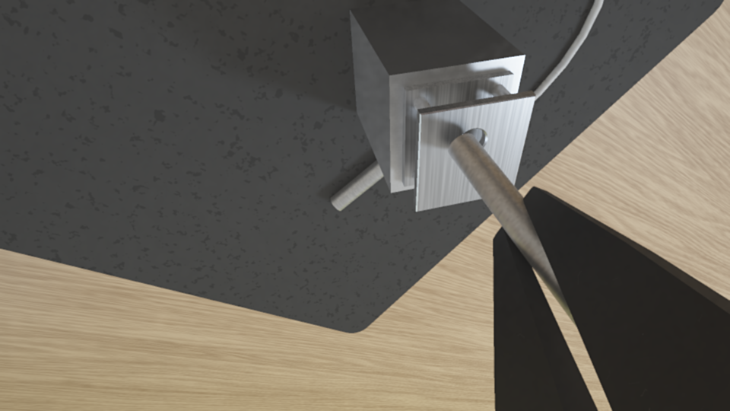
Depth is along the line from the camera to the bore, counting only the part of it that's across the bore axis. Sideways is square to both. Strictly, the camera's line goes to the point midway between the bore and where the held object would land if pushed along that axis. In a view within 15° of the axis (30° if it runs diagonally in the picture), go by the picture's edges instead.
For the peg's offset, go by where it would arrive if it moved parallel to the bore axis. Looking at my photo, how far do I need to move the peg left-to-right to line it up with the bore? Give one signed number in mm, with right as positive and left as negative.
+3.5 mm

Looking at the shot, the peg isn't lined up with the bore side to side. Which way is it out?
Left

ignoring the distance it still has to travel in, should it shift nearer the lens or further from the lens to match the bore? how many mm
further from the lens, 5.2 mm

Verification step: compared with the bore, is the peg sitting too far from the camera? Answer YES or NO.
NO

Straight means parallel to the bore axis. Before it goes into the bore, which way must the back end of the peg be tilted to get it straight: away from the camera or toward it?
The back end must be tilted 14° toward the camera.

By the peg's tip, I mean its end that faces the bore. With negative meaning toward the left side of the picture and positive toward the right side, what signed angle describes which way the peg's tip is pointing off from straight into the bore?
-2°

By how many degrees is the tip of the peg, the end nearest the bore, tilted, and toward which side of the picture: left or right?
2° to the left
